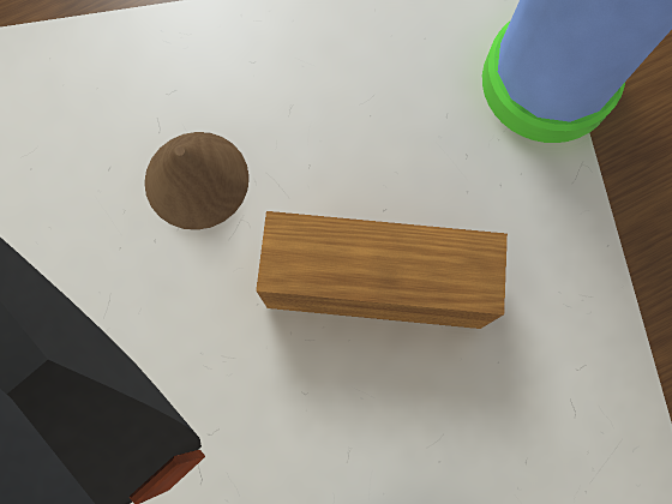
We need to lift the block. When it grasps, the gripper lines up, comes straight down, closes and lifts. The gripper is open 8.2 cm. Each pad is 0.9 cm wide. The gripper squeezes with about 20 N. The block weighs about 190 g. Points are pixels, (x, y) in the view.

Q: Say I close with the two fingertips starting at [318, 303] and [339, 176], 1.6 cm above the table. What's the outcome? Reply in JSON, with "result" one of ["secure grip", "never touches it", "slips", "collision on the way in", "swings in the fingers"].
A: {"result": "collision on the way in"}
